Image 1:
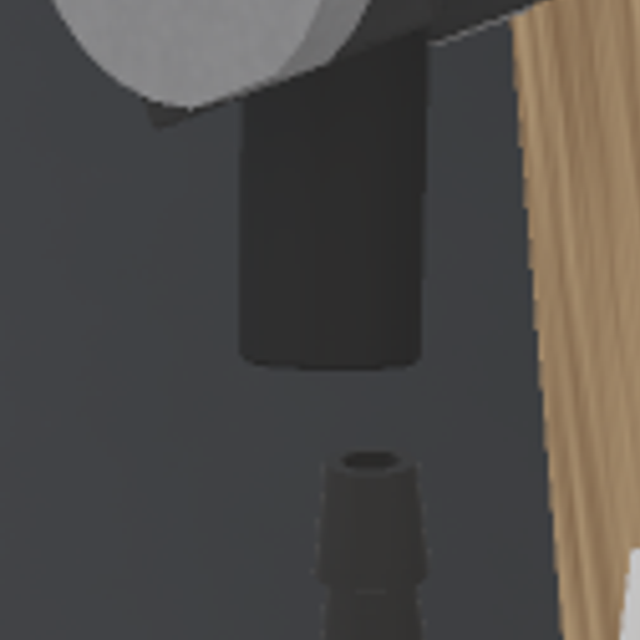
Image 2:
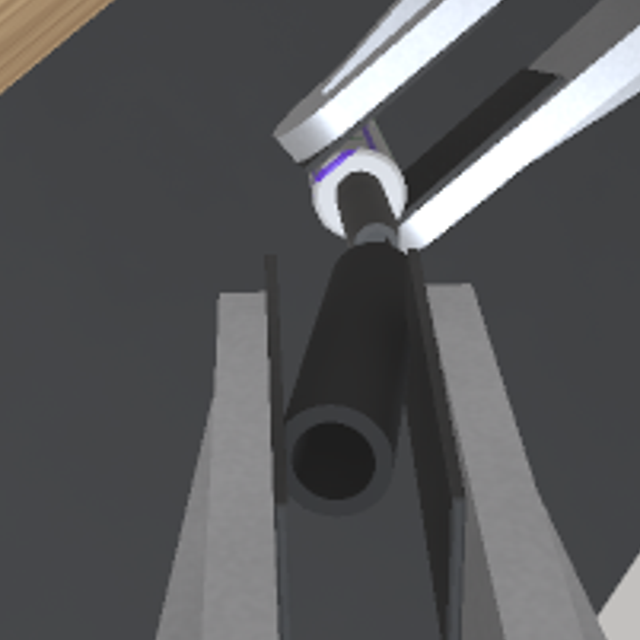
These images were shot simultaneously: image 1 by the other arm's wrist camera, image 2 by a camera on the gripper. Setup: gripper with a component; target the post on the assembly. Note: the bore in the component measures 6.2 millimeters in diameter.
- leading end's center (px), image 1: (329, 361)
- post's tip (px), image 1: (370, 460)
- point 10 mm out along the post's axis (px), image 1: (368, 257)
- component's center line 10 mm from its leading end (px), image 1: (333, 150)
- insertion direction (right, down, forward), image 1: [0.03, 0.91, 0.42]
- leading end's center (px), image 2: (375, 284)
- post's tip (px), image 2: (376, 245)
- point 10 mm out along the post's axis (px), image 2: (385, 270)
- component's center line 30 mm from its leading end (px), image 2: (345, 412)
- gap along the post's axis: 4 mm
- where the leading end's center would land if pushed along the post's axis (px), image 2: (372, 272)
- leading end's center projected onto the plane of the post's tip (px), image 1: (330, 448)
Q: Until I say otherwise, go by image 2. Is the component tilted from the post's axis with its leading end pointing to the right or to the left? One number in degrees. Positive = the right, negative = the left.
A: +10
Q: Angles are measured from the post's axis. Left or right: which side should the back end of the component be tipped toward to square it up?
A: Right
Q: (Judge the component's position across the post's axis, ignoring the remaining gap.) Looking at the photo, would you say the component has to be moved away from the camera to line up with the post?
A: No
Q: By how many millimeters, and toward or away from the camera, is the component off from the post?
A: 3 mm away from the camera.
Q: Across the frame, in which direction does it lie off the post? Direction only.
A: left
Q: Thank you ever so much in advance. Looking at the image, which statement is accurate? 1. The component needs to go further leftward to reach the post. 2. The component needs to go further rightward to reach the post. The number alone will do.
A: 2
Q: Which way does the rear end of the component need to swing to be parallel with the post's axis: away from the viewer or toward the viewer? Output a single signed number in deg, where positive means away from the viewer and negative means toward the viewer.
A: -2
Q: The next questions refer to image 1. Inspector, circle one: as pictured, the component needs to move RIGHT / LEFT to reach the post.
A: Right
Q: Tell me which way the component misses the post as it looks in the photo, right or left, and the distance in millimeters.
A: Left, 2 millimeters
